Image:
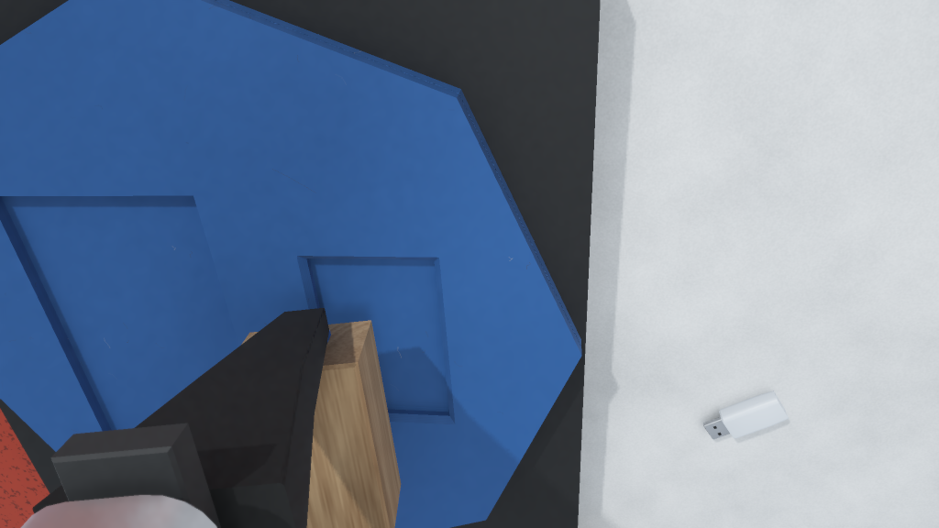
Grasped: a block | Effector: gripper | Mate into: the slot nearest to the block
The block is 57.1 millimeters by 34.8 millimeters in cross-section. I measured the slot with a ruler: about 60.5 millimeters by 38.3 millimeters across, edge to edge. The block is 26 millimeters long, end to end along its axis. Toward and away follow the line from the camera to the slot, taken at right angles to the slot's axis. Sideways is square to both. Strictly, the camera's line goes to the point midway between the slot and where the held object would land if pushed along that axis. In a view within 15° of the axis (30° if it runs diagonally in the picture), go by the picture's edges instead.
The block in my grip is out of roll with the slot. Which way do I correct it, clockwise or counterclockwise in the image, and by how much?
Clockwise, by 3°.
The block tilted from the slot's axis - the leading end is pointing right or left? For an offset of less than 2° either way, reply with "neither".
left
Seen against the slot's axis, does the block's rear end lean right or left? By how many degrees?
right, 3°
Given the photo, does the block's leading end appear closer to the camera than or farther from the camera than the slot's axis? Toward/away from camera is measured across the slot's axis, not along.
farther
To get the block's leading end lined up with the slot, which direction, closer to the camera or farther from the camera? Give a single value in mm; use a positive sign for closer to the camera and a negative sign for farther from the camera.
15.1
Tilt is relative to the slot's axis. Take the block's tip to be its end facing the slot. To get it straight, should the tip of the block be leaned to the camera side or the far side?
Lean it 12° to the camera side.
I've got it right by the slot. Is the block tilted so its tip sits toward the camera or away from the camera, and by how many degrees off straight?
Tip away from the camera, 12°
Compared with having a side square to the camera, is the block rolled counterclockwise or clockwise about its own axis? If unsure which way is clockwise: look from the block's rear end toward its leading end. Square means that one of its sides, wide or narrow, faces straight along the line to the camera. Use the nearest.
counterclockwise
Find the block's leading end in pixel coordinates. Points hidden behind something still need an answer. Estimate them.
(329, 410)
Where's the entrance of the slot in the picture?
(381, 346)
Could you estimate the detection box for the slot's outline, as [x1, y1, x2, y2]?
[304, 261, 448, 420]
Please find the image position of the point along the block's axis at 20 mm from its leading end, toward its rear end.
(314, 452)
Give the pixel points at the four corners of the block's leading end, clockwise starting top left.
(254, 333), (369, 322), (398, 479), (294, 489)
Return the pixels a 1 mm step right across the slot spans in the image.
3.2
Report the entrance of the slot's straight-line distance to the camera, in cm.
20.1 cm
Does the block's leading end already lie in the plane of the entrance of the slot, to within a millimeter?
no
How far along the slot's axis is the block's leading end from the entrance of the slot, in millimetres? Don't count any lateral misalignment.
18.1 mm
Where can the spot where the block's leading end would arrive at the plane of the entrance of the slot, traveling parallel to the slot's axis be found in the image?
(347, 370)
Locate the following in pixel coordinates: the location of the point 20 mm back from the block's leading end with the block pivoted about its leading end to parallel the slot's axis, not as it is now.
(306, 461)
